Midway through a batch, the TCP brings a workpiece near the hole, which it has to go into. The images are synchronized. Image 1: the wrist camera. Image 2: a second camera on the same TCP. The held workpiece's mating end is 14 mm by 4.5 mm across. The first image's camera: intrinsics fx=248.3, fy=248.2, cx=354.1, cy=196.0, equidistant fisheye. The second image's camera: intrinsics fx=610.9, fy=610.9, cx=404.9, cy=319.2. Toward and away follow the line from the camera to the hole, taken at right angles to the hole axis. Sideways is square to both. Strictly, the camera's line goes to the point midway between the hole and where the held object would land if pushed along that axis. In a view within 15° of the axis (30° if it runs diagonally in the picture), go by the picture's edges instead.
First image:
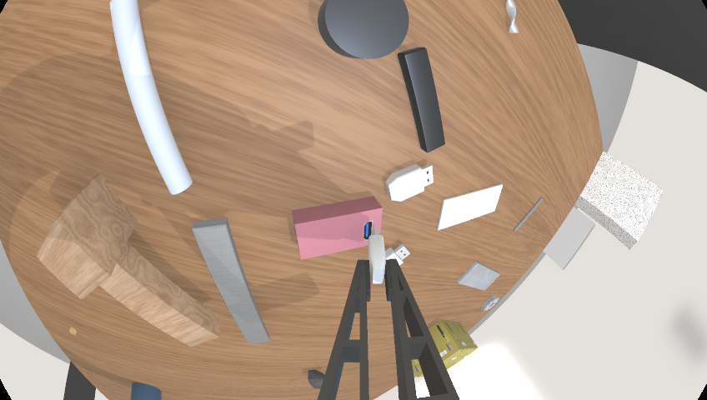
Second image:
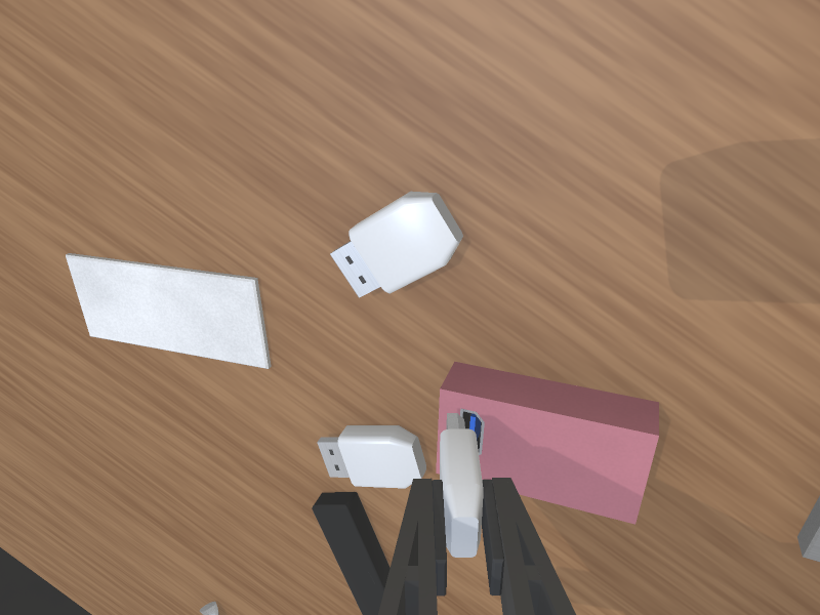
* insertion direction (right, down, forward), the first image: [-0.32, -0.51, 0.80]
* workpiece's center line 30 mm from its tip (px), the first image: (377, 272)
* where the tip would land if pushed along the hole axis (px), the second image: (459, 424)
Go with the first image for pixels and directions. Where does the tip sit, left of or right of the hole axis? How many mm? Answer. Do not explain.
right, 1.8 mm
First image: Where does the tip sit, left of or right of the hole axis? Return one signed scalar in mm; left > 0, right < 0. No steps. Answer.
-1.8
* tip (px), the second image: (455, 433)
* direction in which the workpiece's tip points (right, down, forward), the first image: [0.01, -0.51, 0.86]
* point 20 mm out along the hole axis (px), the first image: (379, 252)
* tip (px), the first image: (374, 237)
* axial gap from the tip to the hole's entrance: 4.1 mm
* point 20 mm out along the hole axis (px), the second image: (450, 486)
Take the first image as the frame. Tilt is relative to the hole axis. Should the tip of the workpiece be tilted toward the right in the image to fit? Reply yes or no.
no
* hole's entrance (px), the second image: (470, 435)
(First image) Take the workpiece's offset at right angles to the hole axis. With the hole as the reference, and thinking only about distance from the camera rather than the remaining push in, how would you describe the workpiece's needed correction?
Closer to the camera
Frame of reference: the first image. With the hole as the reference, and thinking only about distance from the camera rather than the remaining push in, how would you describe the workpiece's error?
Further from the camera than the target
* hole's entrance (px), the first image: (367, 231)
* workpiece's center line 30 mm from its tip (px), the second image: (463, 525)
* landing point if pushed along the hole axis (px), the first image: (372, 233)
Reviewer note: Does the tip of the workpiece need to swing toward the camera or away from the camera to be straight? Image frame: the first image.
The tip needs to swing 10° toward the camera.
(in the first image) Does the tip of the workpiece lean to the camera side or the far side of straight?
It leans to the far side, by 10°.
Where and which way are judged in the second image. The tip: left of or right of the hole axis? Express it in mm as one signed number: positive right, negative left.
-4.0
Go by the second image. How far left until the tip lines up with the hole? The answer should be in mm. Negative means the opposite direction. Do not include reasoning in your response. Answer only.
-4.0
